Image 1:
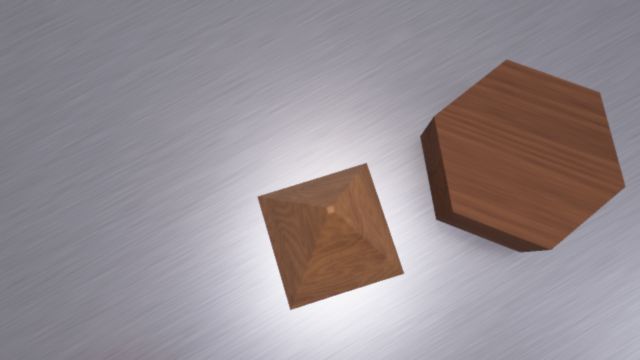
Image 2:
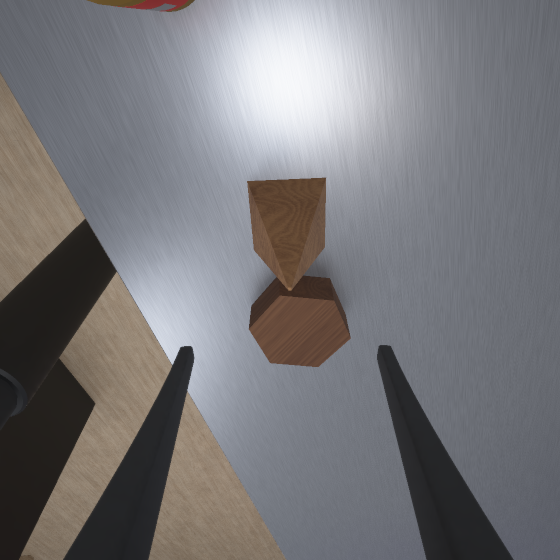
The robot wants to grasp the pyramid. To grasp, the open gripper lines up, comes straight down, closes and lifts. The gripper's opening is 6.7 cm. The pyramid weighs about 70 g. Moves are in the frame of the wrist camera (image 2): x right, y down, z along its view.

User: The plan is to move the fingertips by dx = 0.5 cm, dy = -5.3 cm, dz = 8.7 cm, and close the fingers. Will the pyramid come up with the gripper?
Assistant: No

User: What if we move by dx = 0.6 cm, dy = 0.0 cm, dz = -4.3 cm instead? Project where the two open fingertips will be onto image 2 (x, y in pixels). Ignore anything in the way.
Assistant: (177, 385) and (444, 384)

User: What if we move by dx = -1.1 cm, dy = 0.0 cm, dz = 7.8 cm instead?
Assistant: (205, 326) and (323, 325)
